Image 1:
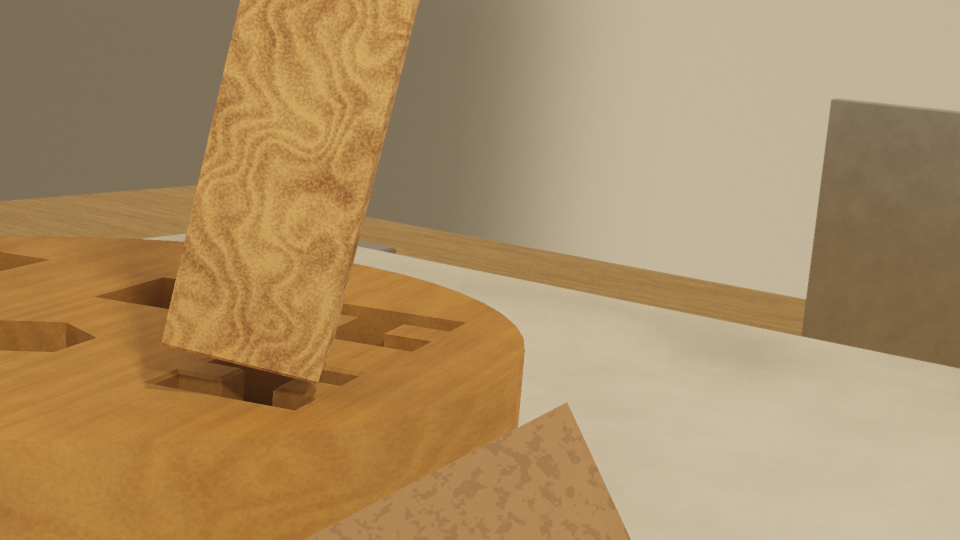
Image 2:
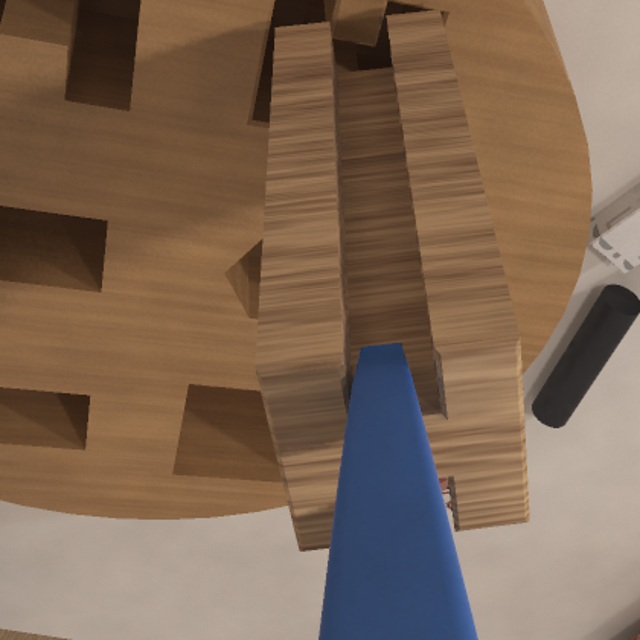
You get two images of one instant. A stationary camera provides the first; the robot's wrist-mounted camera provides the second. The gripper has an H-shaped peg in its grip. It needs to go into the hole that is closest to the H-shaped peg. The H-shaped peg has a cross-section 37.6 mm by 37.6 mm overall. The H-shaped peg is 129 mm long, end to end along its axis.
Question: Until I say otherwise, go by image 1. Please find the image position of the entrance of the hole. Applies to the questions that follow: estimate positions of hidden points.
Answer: [258, 377]
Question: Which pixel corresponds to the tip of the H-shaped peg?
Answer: [251, 347]
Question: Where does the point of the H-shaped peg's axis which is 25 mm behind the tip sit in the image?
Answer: [274, 250]
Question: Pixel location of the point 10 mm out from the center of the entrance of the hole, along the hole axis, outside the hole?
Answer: [260, 338]
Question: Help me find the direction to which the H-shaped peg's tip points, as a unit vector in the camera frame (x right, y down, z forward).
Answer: [-0.25, 0.95, 0.16]
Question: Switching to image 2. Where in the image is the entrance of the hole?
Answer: [345, 70]
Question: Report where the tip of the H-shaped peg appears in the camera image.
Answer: [368, 94]
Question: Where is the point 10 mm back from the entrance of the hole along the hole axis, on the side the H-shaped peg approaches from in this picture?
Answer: [348, 93]
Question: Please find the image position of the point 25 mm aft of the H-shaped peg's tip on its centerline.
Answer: [372, 142]
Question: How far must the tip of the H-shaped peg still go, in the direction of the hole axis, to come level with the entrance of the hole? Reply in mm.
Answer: 8.8 mm
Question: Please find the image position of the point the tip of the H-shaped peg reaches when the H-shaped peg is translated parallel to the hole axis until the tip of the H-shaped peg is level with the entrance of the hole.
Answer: [365, 73]
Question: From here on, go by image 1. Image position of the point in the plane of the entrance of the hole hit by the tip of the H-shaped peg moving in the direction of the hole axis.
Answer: [249, 381]
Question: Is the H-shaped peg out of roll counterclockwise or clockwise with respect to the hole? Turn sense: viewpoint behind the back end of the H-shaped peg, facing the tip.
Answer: Counterclockwise
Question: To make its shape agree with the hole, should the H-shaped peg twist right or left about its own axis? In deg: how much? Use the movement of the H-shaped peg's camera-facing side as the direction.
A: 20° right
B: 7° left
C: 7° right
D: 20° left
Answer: D
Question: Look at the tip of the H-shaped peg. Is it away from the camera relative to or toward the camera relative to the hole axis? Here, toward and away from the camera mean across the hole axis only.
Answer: Toward
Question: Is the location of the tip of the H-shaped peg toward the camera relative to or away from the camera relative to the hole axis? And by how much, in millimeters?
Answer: 4.4 mm toward
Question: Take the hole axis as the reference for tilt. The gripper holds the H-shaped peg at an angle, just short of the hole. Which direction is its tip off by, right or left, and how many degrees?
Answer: Left, 10 degrees
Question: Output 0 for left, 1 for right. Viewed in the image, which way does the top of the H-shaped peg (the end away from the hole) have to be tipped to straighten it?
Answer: 0
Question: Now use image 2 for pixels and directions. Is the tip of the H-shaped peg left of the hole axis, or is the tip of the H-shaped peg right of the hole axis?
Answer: Right
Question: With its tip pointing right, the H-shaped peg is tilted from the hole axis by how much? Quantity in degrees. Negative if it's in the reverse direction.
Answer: 1
